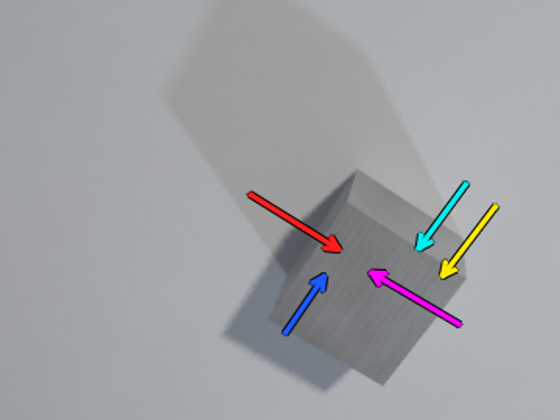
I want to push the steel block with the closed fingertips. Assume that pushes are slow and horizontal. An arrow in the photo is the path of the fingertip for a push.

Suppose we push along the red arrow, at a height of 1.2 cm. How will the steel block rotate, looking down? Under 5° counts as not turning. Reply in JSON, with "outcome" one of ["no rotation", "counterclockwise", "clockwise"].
{"outcome": "no rotation"}

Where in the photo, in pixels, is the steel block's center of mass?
(370, 276)

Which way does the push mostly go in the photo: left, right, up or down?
right

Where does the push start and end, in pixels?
From (250, 194) to (338, 249)
